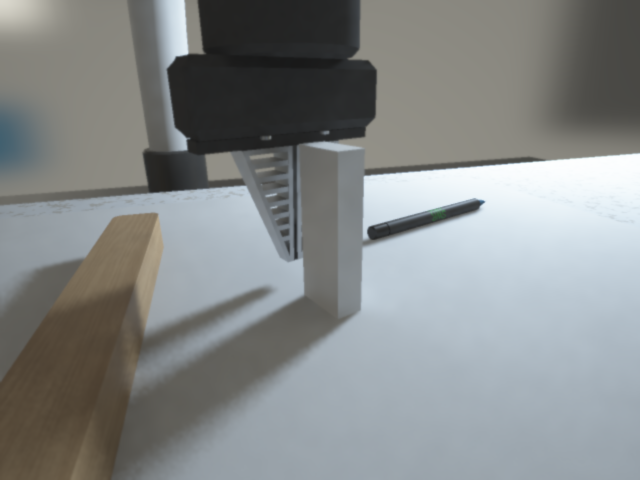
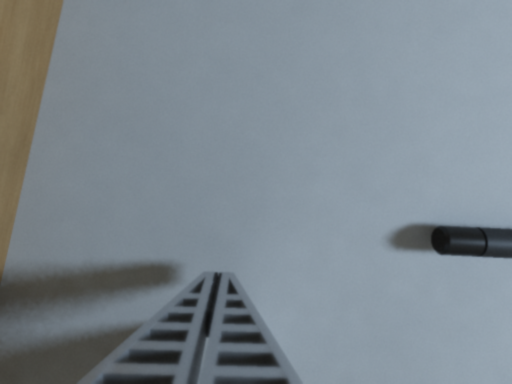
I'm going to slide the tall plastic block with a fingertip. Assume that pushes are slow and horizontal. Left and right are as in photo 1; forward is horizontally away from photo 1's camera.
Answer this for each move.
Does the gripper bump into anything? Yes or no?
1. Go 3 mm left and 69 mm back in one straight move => Yes
